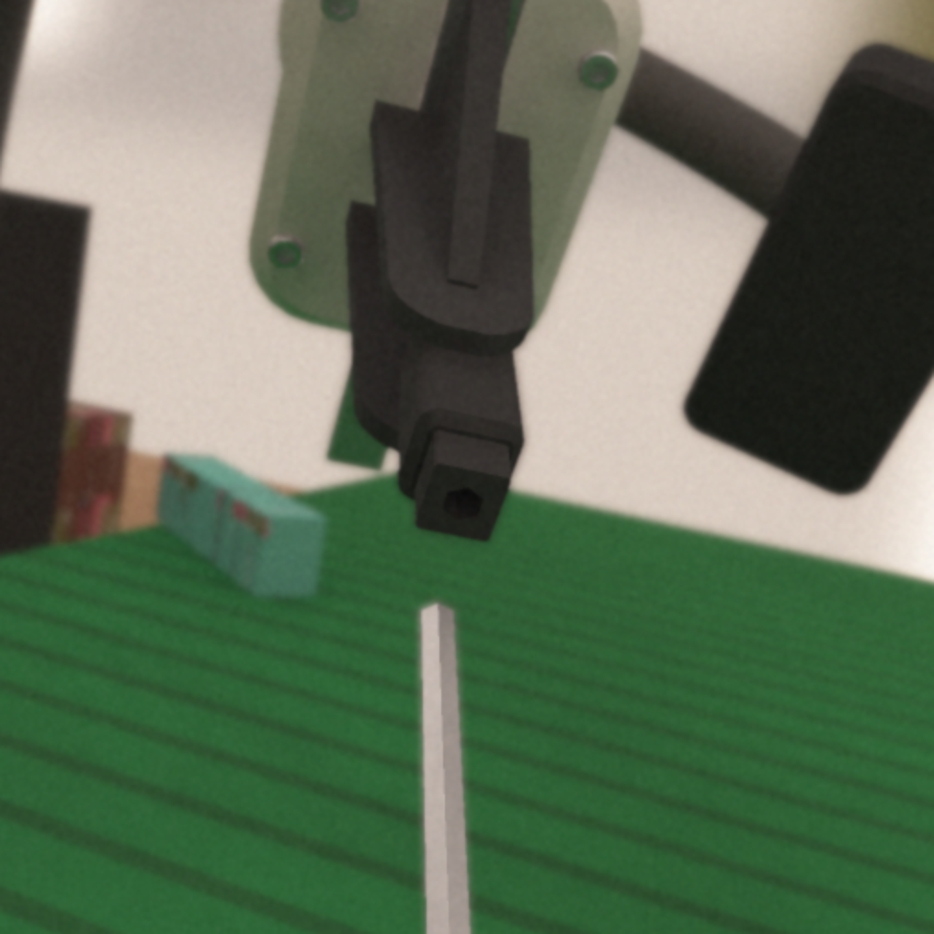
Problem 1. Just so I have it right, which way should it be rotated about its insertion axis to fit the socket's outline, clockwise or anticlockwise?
Clockwise
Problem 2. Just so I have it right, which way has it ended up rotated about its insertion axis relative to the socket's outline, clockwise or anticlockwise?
Anticlockwise
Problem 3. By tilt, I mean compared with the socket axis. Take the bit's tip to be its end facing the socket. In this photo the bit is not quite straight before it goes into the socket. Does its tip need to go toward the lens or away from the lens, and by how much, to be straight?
Toward the lens, 3°
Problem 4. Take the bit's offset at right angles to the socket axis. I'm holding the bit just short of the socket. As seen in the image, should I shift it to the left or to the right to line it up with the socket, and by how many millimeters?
To the right, 2.4 mm
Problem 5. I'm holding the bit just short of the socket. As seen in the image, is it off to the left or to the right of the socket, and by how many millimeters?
To the left, 2.4 mm
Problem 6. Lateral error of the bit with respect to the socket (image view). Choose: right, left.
Left
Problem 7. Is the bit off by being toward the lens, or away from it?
Away from the lens, 6.4 mm.
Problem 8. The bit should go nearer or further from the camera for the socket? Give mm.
Nearer, 6.4 mm.
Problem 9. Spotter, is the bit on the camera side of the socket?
No
